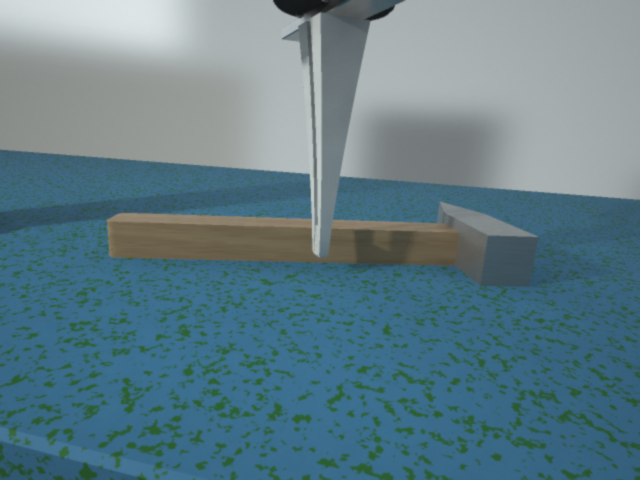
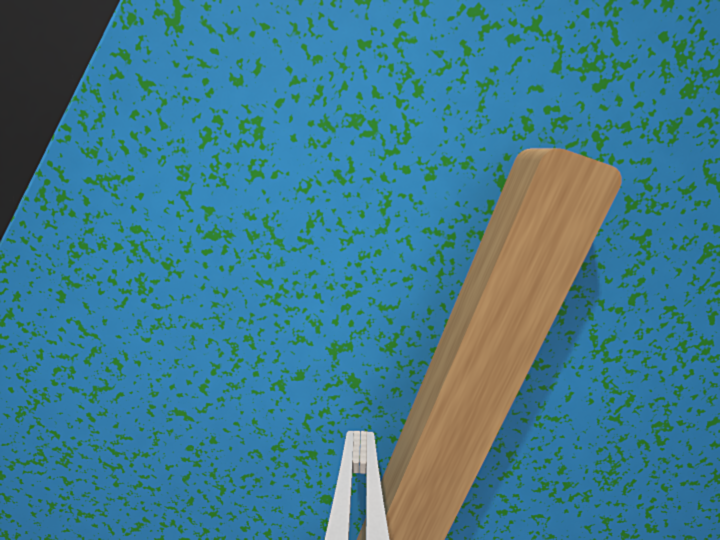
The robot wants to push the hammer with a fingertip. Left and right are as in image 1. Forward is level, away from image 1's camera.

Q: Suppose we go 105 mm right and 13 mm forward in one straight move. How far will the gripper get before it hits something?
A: About 79 mm
